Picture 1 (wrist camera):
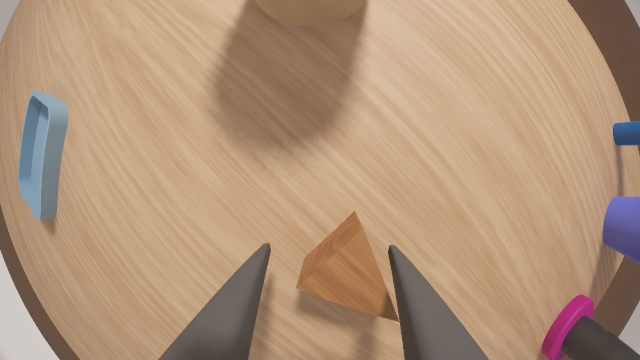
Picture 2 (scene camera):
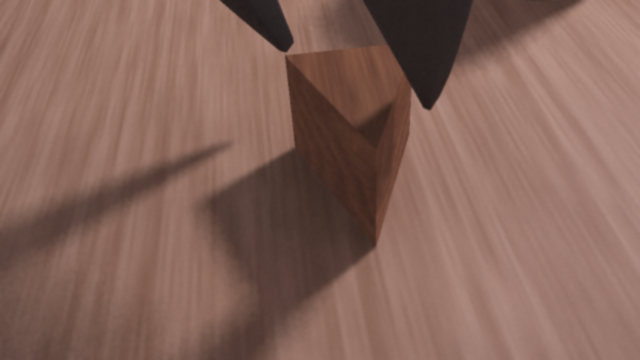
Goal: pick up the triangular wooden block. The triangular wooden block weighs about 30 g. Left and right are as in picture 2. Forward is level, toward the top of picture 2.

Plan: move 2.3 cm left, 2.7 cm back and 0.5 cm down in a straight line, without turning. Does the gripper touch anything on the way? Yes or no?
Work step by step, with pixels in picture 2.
Path of the gripper's tip: [354, 72] to [288, 133]
Height above the table: 3.0 cm to 2.5 cm
After 1.2 cm, a finger hits the triangular wooden block at [390, 108].
Answer: Yes
